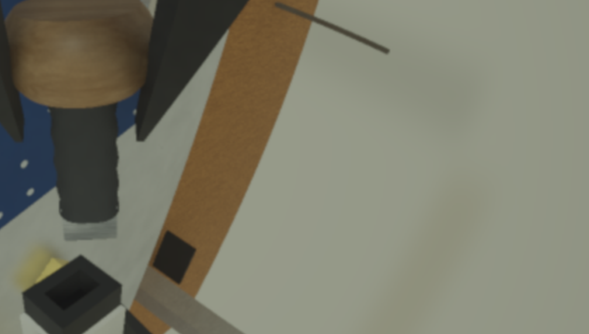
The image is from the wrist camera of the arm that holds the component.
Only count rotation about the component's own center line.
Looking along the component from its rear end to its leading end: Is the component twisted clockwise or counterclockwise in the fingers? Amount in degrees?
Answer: 0°

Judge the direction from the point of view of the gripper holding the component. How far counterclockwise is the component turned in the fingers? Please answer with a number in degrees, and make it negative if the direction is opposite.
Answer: 0

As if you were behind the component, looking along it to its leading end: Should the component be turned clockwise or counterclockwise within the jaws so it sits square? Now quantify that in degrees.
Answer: 0°
